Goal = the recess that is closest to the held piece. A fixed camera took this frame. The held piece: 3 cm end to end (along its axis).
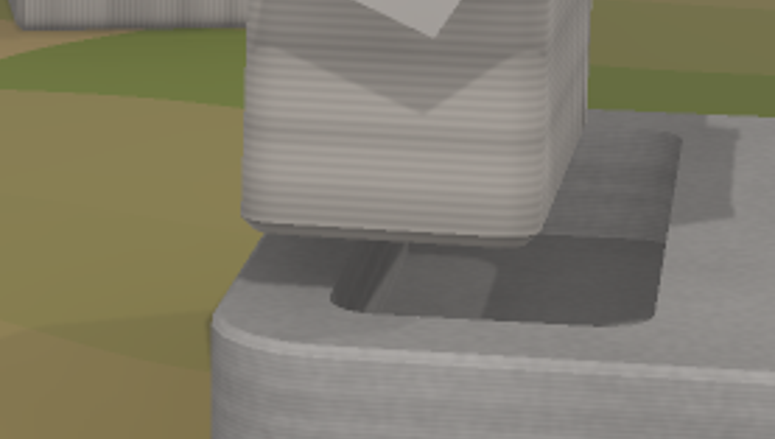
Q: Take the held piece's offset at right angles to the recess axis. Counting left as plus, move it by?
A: -6.4 mm

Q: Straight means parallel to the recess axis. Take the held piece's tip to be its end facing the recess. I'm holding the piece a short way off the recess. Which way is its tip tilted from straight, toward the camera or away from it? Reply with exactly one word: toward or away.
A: toward

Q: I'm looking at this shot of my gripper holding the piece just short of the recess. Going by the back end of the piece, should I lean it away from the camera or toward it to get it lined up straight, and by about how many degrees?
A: Toward the camera, 4°

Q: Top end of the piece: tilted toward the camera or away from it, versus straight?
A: Away
